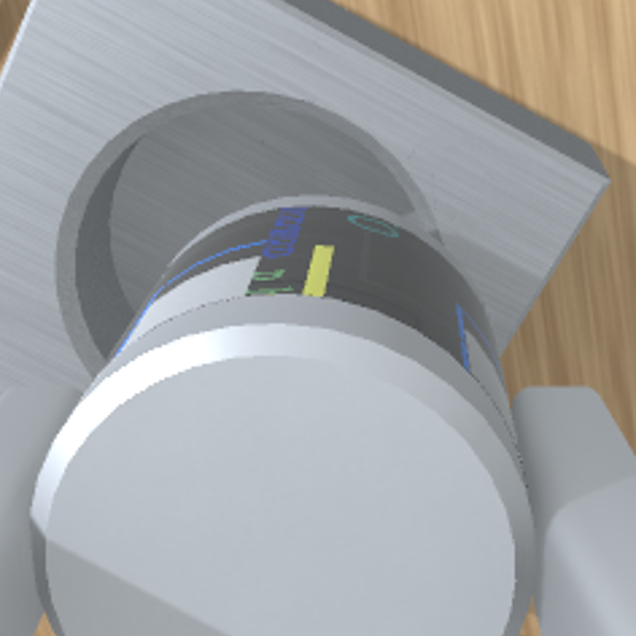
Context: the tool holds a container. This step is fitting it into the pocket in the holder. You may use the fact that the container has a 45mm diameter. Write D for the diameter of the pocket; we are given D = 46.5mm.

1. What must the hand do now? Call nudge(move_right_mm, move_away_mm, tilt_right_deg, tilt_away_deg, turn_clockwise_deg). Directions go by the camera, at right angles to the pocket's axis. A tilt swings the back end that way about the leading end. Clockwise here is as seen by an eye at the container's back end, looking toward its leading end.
nudge(-11.2, -5.3, -1, 2, 0)

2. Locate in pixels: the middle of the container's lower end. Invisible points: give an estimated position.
(318, 364)

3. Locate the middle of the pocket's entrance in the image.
(250, 288)

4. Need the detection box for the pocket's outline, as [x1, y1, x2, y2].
[70, 108, 431, 449]

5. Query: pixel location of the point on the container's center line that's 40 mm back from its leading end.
(288, 524)

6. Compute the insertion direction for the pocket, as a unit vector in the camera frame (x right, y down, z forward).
[0.05, -0.35, 0.93]

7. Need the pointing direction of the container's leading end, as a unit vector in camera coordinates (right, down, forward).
[0.03, -0.33, 0.94]

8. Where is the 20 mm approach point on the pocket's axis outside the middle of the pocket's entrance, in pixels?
(223, 349)

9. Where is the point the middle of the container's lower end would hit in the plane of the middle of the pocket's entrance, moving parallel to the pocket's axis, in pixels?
(321, 352)

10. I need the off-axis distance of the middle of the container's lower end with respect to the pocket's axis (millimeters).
12.4 mm
